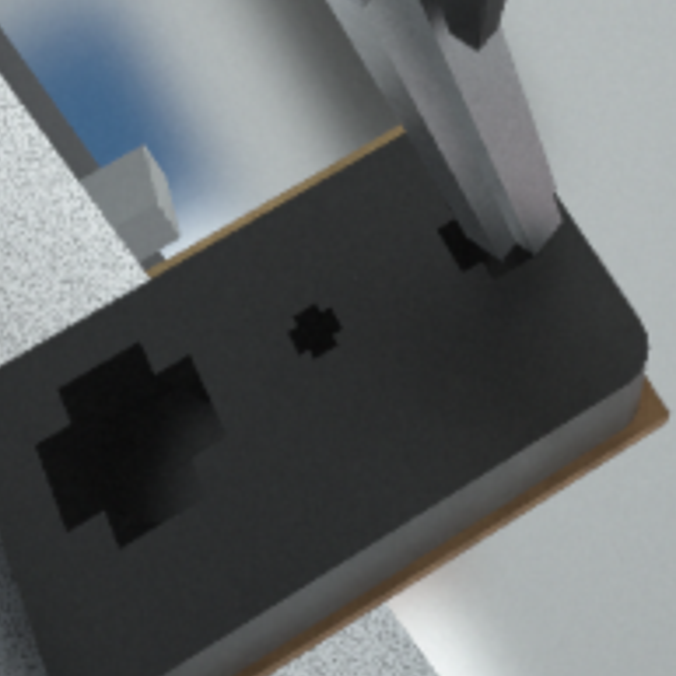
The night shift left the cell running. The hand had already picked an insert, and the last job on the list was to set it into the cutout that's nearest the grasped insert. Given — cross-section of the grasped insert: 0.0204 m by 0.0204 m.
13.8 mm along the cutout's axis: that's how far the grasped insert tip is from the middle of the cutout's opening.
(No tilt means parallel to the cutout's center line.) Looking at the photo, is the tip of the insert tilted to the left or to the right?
To the right.
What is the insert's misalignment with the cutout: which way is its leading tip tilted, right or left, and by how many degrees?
Right, 5 degrees
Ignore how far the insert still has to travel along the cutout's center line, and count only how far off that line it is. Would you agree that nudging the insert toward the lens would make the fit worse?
Yes
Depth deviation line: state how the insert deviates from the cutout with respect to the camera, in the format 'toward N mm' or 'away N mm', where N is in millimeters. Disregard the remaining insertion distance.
toward 3.2 mm
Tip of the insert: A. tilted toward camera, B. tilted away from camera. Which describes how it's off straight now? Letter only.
A
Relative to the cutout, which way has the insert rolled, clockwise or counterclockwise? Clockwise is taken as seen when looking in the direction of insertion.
Counterclockwise
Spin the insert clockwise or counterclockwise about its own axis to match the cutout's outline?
Clockwise
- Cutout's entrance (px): [491, 225]
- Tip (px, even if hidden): [512, 213]
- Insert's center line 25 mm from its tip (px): [492, 170]
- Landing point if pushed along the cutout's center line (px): [517, 233]
